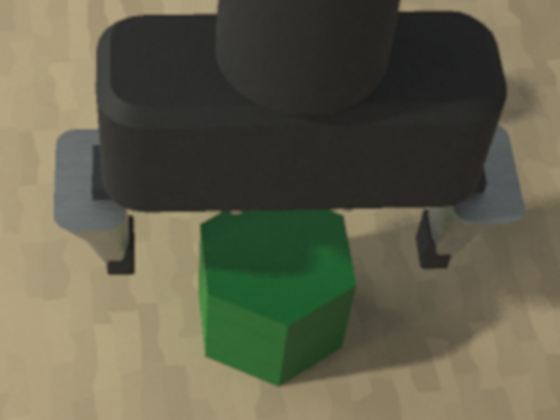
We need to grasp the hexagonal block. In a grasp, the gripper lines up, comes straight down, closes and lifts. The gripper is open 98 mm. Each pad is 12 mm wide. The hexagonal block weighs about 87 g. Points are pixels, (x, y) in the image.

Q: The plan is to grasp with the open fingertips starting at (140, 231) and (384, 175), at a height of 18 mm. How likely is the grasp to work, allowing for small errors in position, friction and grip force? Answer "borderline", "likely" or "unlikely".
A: unlikely
